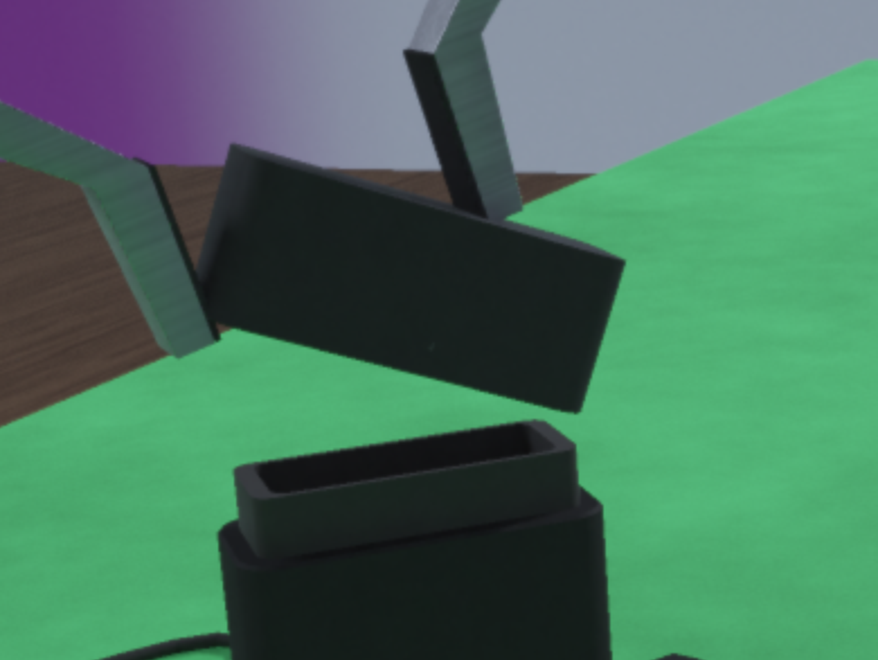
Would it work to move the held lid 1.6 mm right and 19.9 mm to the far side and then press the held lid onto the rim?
No. Tilt the held lid's rear end 20.8 degrees left and 6.7 degrees to the near side, pivoting on its lower end. Twist it 3.3 degrees counterclockwise, as seen from its rear end. Then make that move, and slide it straight on.
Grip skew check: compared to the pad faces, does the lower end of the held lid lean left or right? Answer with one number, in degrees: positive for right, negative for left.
-36.1
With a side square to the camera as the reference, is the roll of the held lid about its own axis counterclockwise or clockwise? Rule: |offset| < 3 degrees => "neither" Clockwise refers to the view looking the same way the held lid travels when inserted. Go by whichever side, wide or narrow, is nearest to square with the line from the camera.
Counterclockwise
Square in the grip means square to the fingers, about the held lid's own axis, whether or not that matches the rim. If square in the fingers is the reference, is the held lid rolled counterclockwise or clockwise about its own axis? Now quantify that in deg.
9.8 degrees clockwise
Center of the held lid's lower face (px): (385,356)
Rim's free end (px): (404,457)
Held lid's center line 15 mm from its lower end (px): (414,254)
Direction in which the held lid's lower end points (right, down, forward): [-0.28, 0.95, 0.13]
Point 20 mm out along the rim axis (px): (393,330)
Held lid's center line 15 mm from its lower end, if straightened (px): (375,252)
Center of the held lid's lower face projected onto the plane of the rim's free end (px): (397,498)
